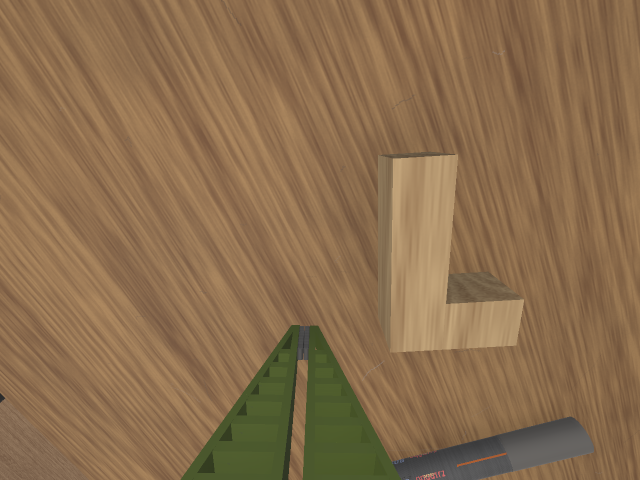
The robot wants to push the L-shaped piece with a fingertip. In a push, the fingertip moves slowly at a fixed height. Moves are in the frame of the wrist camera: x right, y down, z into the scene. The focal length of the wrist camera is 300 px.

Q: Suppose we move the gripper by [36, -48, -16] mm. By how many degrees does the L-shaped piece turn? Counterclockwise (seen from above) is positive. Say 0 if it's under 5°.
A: -18

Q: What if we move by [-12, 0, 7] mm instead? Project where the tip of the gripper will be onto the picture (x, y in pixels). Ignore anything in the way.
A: [277, 325]

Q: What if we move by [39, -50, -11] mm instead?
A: [404, 208]

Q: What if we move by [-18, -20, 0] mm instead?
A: [262, 284]

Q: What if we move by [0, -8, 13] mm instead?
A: [306, 306]

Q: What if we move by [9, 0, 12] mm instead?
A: [325, 323]
